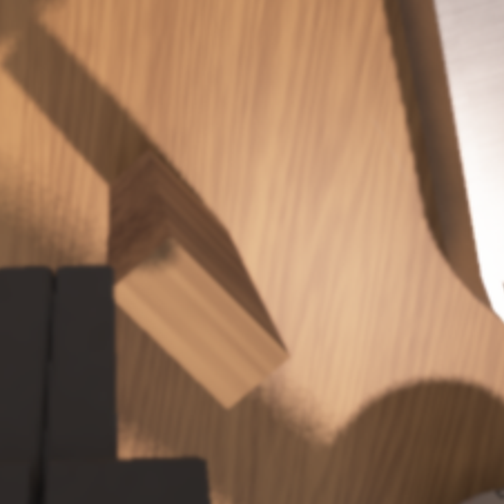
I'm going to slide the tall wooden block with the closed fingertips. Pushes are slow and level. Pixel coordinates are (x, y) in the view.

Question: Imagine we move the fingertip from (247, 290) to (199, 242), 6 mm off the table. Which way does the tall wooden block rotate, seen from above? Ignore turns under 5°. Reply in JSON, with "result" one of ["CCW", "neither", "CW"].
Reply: {"result": "neither"}
